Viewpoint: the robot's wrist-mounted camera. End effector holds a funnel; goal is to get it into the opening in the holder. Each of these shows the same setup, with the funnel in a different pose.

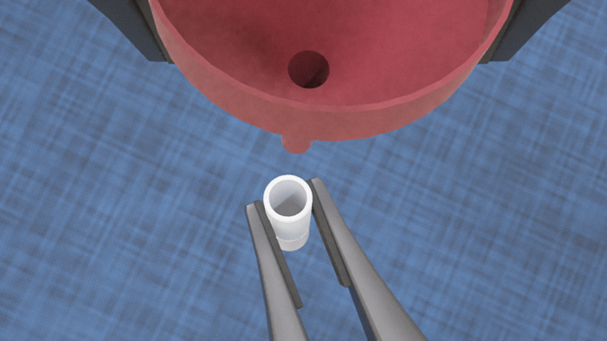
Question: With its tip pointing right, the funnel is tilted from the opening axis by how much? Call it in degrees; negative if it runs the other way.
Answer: -3.2
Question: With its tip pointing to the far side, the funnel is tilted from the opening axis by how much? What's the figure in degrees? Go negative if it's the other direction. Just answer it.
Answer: 0.0
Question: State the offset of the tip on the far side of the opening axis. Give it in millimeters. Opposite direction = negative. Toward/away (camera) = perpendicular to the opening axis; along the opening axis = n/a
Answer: 6.8

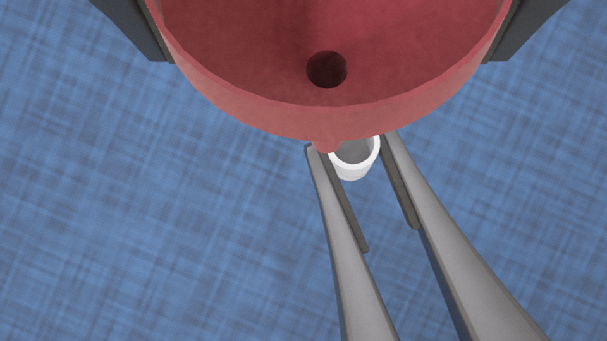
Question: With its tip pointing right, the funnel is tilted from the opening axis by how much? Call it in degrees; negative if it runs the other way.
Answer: -1.3
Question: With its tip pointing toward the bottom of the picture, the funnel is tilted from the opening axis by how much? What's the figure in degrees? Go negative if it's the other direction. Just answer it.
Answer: 12.4
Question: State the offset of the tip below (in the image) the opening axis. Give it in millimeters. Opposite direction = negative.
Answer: 0.0

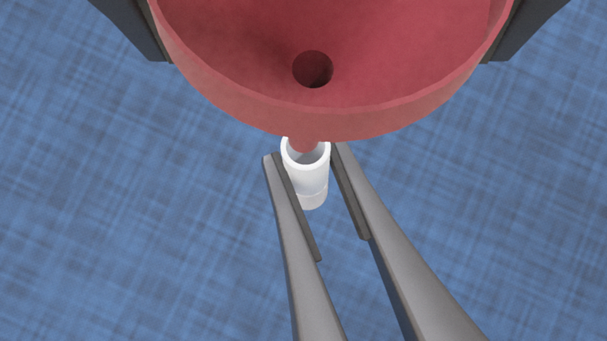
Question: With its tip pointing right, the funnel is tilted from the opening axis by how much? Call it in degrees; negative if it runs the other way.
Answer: -3.6
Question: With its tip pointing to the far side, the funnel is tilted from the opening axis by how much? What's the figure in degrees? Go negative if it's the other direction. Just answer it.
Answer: 0.3
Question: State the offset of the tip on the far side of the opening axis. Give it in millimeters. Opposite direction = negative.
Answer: -5.1

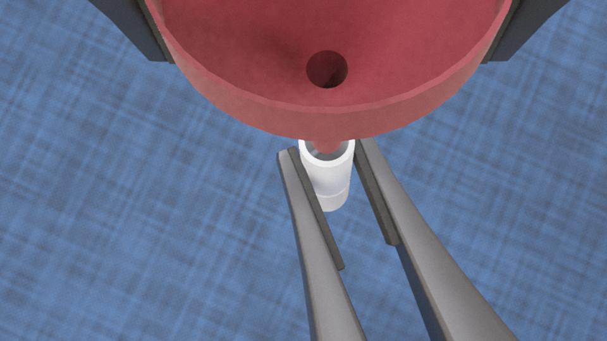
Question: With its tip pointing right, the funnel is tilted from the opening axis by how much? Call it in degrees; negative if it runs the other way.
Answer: 0.0
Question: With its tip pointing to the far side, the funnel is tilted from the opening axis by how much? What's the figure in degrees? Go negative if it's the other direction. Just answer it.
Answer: 0.0
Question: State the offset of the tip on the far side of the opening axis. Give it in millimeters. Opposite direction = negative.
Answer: 0.0

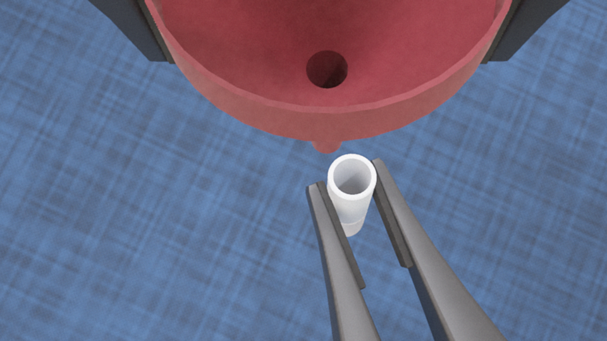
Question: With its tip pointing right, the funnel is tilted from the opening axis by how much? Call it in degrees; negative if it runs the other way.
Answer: 0.9
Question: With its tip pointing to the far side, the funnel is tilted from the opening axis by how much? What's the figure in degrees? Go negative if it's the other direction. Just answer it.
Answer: 1.8

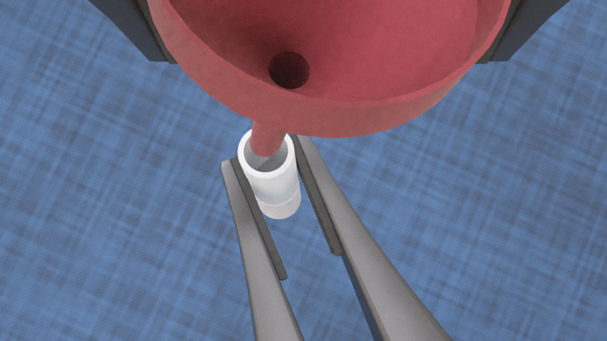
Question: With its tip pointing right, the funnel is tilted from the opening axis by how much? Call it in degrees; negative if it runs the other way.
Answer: -11.7
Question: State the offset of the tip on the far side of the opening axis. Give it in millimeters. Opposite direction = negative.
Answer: 1.4

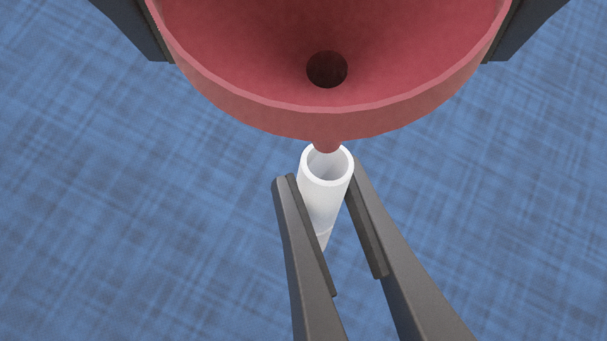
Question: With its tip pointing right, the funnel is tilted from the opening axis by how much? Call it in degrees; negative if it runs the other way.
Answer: 4.7
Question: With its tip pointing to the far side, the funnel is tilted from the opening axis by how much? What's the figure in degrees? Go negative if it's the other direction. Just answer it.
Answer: 15.4
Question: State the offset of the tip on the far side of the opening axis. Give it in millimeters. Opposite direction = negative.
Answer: 0.3

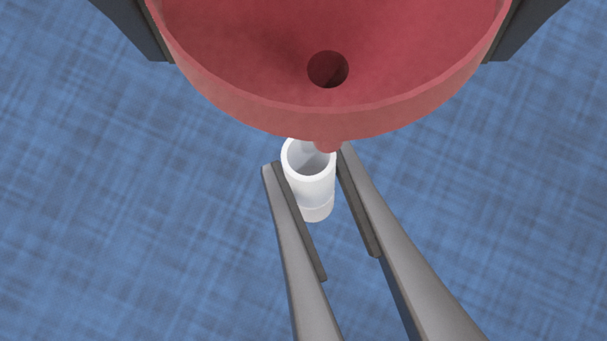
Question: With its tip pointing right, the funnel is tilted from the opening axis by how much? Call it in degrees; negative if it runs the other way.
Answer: 0.2
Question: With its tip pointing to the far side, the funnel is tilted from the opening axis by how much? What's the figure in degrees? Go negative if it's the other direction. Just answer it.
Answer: 0.0
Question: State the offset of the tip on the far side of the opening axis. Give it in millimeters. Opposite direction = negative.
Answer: 2.4
